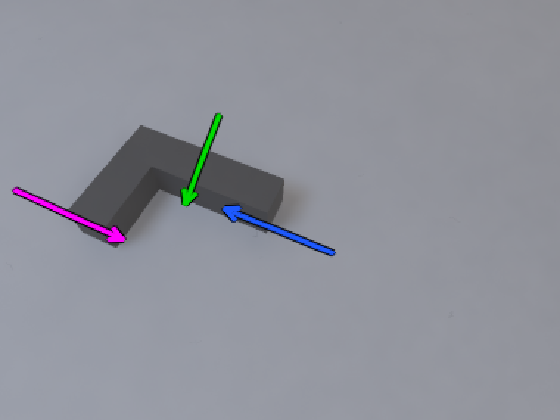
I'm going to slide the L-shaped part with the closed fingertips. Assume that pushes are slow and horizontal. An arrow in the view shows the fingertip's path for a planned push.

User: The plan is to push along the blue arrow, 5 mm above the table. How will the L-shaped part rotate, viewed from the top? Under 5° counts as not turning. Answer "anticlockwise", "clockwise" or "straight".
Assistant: straight
